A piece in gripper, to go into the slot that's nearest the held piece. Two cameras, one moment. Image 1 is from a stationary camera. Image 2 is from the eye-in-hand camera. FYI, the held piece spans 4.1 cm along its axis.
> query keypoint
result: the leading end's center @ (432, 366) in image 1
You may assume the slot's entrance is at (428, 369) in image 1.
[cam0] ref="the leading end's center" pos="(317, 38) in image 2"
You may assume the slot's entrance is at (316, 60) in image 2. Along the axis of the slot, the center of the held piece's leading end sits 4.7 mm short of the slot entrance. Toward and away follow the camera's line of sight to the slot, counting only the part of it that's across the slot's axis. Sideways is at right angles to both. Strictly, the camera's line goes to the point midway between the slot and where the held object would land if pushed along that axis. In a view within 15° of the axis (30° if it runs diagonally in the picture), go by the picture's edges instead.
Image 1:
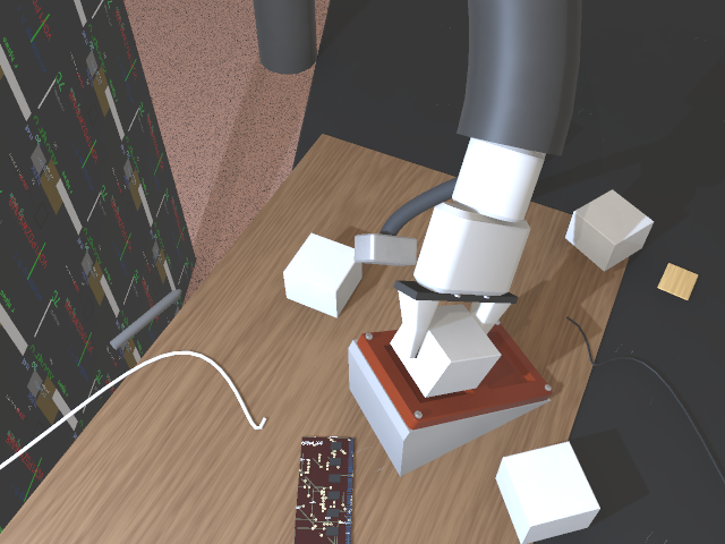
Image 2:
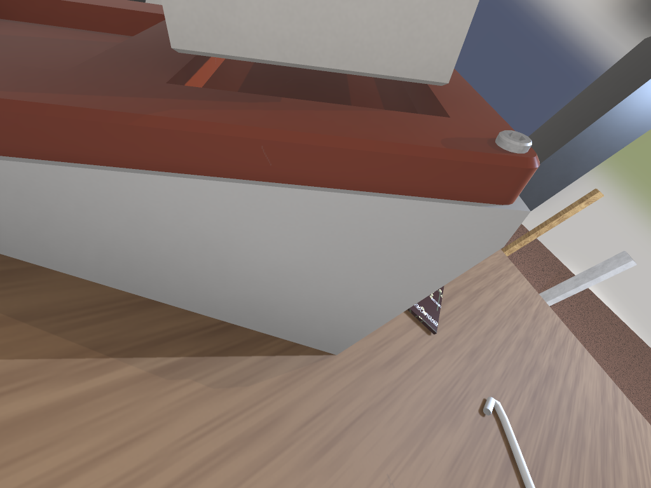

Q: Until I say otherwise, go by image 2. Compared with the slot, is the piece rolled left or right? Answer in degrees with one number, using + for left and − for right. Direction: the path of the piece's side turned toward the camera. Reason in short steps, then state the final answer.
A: Across its leading end, its midline runs from (213, 24) to (415, 51)
Matched to the slot, that would run from (213, 24) to (415, 51)
So it's rolled about 0°
Final answer: 0
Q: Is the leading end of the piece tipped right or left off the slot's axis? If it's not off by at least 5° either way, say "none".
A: none
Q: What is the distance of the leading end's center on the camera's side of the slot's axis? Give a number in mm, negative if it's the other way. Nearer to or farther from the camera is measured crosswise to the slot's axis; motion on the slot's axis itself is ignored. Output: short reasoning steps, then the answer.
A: Image 2: leading end at (317, 38), slot at (316, 60)
Image 1: leading end at (432, 366), slot at (428, 369)
Let g be the gap along the axis, d the offset away from image 2's camera, and s the offset to the right in image 2
s ≈ -0.3 mm
In image 2 it looks 4.8 mm out along the axis: 0.97 g + 0.25 d = 4.8
In image 1 it looks 1.2 mm across the axis (right is positive): 0.85 d - 0.53 s = 1.2
Solving: g = 4.6 mm, d = 1.2 mm
Final answer: -1.2
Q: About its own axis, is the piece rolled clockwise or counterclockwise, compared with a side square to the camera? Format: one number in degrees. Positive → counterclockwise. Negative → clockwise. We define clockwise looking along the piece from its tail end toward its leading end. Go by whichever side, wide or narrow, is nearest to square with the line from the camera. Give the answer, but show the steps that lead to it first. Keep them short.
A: Across its leading end, its midline runs from (213, 24) to (415, 51)
Square to the camera, that would run from (213, 24) to (415, 51)
So it's rolled about 0°
Final answer: 0
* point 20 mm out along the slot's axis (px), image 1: (440, 352)
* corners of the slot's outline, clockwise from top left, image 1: (383, 345), (436, 338), (474, 392), (420, 403)
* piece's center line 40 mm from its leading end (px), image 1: (456, 331)
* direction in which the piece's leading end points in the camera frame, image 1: [-0.40, 0.73, 0.56]
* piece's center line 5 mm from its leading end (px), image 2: (319, 15)
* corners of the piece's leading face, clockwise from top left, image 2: (178, 52), (235, 7), (398, 30), (441, 85)
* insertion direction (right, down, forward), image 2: [-0.12, 0.70, 0.70]
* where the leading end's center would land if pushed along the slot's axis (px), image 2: (315, 58)
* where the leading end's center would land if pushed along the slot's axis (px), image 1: (429, 370)
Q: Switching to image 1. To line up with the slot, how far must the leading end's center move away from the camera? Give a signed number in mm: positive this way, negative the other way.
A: 0.4
